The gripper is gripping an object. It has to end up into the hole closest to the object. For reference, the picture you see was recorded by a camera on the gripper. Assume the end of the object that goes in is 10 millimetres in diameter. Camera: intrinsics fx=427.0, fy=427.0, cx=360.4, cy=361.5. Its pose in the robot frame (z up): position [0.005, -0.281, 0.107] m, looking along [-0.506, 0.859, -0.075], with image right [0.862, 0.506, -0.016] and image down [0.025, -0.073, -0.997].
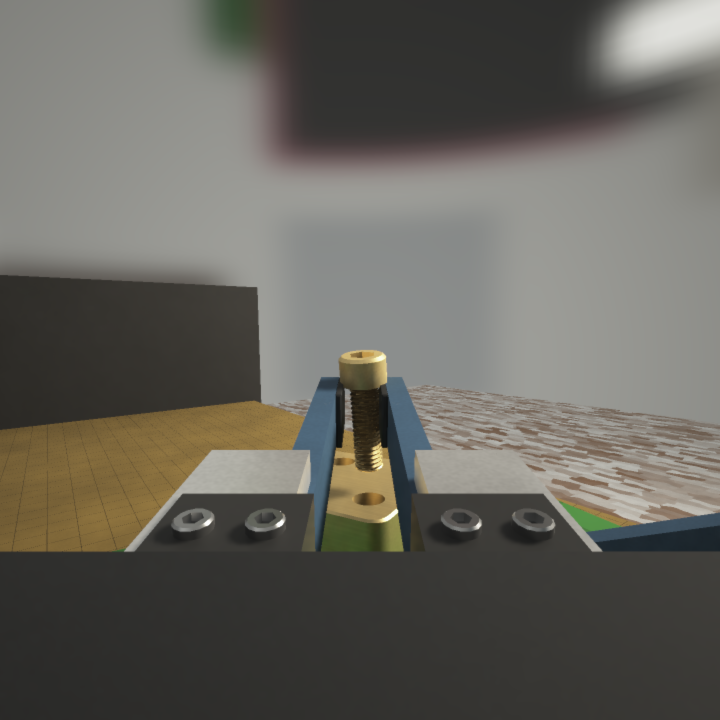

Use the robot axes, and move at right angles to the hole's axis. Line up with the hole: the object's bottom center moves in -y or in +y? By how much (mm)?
-y, 8.1 mm

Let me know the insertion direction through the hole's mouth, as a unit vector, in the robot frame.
[0.00, 0.00, -1.00]

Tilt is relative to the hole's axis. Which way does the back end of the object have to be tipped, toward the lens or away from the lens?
Away from the lens

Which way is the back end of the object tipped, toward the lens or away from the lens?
Toward the lens

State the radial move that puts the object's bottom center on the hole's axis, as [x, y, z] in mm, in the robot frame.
[4.2, -8.1, 0.0]

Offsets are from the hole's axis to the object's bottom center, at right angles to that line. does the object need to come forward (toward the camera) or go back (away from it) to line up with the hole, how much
forward, 9.1 mm

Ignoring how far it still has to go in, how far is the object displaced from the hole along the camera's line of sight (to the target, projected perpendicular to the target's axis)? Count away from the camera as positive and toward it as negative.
+9.1 mm

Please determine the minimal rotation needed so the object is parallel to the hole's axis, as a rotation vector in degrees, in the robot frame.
[-10, -3, 0]

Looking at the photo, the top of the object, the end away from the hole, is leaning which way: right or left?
left

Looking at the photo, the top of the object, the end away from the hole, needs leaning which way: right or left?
right
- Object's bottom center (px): (369, 465)
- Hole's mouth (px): (368, 498)
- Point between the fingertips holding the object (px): (361, 399)
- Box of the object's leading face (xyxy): [355, 459, 382, 472]
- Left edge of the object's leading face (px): (355, 466)
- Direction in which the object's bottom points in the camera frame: [0.06, 0.97, 0.25]
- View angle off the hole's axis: 68°
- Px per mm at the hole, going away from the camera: 1.2
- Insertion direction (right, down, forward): [0.02, 1.00, 0.08]
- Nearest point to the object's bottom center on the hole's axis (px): (368, 474)
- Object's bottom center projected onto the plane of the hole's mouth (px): (369, 488)
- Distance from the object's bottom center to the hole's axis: 9.1 mm
